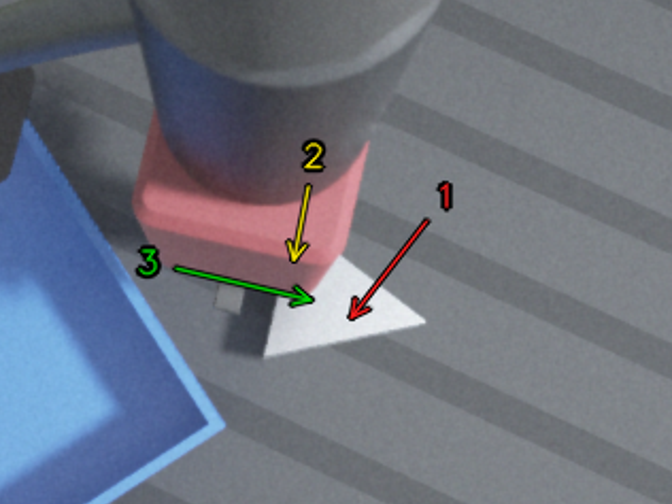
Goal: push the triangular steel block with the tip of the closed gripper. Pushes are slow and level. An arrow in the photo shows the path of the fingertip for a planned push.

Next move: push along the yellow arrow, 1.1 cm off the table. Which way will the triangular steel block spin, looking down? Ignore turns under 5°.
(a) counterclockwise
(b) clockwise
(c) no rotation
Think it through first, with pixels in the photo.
The push goes from (308, 185) to (293, 260).
In the photo, it goes mostly down.
The center of mass is at (325, 303).
The push's line passes left of the center of mass.
Pushing down, left of the center of mass, turns it counterclockwise.
Answer: a
